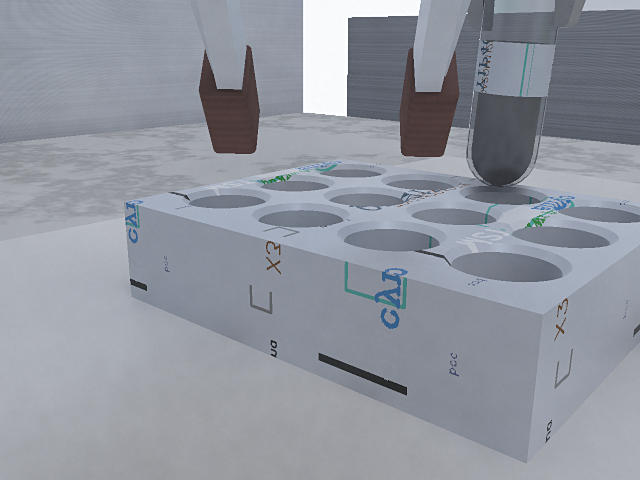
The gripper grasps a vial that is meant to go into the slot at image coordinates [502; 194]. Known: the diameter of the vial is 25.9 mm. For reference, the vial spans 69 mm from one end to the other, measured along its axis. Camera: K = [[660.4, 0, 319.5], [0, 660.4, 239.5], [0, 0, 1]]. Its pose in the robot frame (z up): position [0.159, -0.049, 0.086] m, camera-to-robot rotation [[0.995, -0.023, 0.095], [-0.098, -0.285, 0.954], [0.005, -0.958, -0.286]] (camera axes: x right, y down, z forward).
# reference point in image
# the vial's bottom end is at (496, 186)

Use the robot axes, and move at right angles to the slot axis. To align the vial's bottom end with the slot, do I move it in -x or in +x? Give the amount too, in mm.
2.5 mm -x

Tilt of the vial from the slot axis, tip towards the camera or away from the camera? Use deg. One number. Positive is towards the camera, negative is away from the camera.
-1

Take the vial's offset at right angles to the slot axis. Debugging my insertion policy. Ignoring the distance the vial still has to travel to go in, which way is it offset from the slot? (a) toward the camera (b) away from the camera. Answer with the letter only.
b

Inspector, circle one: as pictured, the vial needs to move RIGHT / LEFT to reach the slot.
Right

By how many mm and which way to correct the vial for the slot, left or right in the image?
2.4 mm right

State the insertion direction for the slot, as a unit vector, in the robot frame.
[0.00, 0.00, -1.00]

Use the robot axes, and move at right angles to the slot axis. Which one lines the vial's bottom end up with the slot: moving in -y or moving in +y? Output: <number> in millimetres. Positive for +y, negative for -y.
-13.0

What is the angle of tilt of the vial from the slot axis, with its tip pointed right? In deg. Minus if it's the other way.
-3

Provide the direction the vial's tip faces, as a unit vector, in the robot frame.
[-0.04, 0.04, -1.00]

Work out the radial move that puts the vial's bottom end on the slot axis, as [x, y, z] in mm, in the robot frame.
[-2.5, -13.0, 0.0]
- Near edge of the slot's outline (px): (502, 203)
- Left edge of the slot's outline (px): (464, 192)
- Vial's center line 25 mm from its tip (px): (506, 119)
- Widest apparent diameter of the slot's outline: 78 px
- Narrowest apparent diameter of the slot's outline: 16 px
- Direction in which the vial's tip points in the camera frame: [-0.05, 0.95, 0.32]

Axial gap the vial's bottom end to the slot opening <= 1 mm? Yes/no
Yes
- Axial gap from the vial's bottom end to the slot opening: 0.3 mm
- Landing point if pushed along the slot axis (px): (496, 187)
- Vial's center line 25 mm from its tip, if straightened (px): (502, 119)
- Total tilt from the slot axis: 3°
